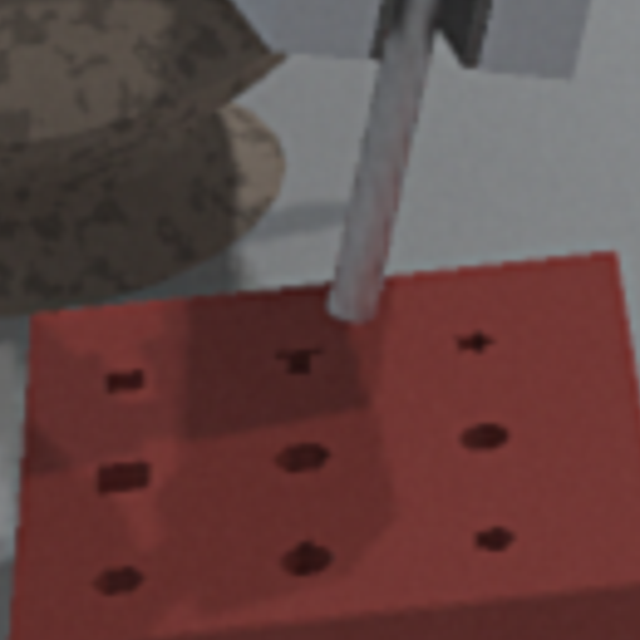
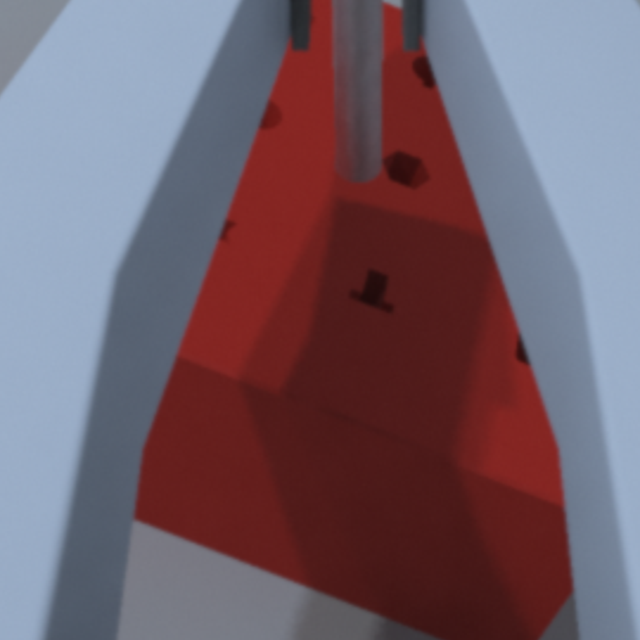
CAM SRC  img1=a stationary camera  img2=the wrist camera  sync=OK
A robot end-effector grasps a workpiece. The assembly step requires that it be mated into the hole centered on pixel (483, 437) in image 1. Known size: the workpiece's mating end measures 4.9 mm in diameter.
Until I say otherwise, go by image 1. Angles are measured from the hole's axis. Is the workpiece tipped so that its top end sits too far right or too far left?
right
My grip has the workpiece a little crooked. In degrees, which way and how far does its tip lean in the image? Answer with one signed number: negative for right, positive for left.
18°
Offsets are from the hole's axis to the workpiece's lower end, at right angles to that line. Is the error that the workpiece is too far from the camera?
Yes
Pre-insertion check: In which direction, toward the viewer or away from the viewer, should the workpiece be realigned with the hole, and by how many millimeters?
Toward the viewer, 12.6 mm
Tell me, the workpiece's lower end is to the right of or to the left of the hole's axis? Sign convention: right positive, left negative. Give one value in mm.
-11.7
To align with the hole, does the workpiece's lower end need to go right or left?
right
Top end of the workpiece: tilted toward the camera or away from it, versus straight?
Away
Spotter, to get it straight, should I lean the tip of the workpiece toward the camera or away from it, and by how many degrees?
Away from the camera, 4°
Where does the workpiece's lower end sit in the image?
[350, 312]
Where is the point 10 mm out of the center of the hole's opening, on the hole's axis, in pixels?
[473, 350]
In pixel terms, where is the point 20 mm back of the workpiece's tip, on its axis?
[389, 132]
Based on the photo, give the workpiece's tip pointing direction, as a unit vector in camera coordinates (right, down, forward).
[-0.20, 0.88, 0.43]
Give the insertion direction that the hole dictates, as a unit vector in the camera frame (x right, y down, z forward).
[0.10, 0.85, 0.52]
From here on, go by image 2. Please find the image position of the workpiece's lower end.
[358, 167]
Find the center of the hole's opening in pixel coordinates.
[260, 112]
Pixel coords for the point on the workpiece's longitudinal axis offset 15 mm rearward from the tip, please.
[357, 60]
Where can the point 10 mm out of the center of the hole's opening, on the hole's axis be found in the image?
[284, 49]
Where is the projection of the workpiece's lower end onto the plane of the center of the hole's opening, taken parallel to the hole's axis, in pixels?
[333, 223]
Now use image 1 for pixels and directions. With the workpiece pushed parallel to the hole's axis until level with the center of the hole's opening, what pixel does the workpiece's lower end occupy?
[360, 388]
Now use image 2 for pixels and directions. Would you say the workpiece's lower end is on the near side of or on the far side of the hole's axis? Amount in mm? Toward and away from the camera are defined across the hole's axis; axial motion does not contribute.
12.0 mm to the near side
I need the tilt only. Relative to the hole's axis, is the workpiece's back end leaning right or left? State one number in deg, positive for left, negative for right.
17
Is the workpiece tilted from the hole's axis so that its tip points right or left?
right
